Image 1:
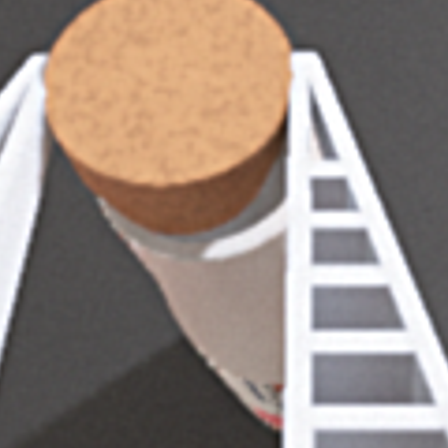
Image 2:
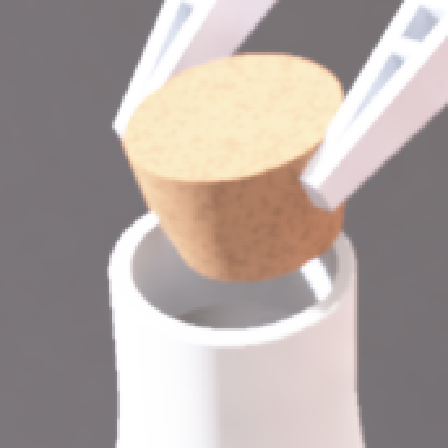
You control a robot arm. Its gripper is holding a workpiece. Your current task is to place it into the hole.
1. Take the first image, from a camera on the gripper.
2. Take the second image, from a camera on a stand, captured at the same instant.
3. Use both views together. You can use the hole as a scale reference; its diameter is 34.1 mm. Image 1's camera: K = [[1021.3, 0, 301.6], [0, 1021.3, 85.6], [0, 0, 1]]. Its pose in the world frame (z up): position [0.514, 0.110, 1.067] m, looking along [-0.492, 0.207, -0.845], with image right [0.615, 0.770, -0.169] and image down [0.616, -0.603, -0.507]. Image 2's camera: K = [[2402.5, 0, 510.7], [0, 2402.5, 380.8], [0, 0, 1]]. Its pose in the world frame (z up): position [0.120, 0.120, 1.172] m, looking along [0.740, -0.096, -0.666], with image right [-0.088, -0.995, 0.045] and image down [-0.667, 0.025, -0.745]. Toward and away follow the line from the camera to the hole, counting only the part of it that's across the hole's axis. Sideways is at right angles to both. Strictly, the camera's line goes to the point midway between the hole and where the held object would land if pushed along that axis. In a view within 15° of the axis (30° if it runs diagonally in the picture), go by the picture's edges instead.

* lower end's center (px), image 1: [184, 158]
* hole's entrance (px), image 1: [208, 146]
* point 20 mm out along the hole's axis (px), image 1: [175, 84]
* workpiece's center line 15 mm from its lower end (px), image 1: [175, 106]
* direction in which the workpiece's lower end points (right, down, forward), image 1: [0.00, 0.58, 0.82]
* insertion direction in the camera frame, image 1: [0.17, 0.51, 0.85]
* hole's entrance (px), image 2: [233, 263]
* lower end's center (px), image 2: [261, 230]
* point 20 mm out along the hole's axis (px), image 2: [229, 165]
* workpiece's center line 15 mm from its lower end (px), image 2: [242, 155]
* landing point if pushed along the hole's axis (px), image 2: [262, 254]
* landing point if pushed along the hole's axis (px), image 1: [193, 172]
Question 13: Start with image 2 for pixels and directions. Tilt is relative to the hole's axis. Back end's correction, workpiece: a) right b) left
a
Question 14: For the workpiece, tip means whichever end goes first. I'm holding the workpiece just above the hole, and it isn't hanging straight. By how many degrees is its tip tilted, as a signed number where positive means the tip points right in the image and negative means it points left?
10°
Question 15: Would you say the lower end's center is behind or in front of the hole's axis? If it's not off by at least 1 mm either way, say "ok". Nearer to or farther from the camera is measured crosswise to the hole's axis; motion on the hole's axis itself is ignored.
behind
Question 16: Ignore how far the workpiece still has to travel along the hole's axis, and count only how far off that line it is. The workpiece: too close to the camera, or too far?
Too far
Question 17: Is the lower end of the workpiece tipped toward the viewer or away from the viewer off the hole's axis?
toward
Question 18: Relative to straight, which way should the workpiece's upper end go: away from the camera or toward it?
Its upper end should go toward the camera.
